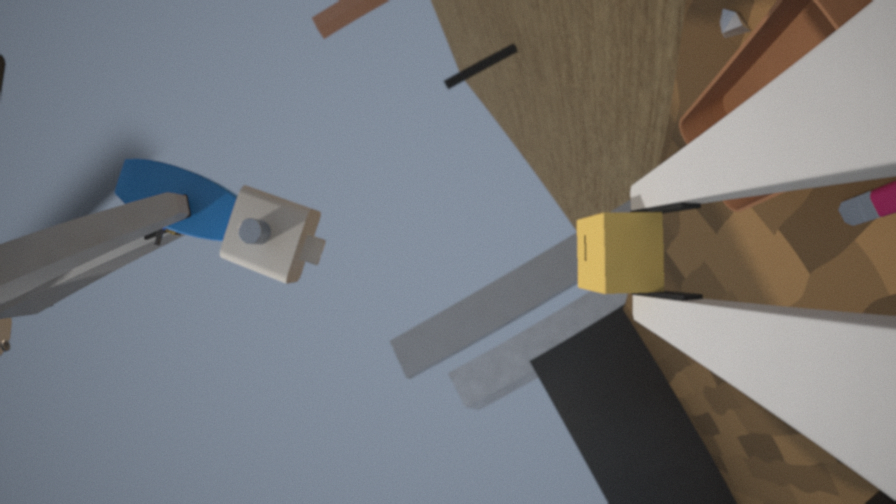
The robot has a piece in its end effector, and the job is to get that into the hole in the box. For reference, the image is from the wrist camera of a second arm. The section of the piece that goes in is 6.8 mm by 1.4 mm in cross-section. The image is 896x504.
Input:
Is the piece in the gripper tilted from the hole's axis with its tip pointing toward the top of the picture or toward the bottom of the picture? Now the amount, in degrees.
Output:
Down, 20°
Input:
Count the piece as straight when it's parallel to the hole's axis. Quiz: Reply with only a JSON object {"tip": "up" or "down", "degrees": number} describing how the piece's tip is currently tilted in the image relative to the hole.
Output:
{"tip": "down", "degrees": 20}
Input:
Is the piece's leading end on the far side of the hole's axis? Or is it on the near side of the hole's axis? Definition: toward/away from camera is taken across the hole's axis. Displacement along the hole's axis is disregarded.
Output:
Near side
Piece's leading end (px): [321, 253]
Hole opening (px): [585, 247]
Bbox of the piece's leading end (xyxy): [316, 240, 326, 265]
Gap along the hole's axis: 68.9 mm
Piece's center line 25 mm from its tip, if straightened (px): [232, 254]
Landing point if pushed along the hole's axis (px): [595, 247]
